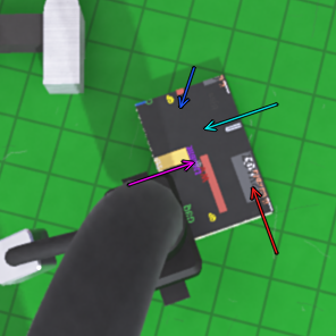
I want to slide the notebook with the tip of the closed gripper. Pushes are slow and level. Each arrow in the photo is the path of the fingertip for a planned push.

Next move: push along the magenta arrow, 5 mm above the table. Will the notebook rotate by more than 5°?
No.

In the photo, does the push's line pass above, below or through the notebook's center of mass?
Through it

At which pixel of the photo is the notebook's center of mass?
(204, 158)

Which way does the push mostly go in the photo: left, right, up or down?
right

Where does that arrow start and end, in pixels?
From (128, 184) to (192, 162)
